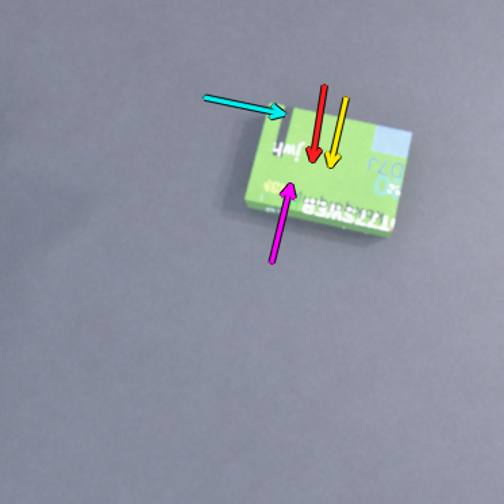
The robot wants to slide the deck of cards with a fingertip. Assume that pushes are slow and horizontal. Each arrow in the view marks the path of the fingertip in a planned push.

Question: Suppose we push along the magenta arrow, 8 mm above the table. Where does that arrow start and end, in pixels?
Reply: From [271, 261] to [290, 185]

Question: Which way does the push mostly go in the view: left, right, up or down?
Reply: up

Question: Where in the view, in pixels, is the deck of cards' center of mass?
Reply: [329, 170]

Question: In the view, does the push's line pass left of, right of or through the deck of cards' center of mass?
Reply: Left of it

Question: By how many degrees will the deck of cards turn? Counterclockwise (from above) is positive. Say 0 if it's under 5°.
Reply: -22
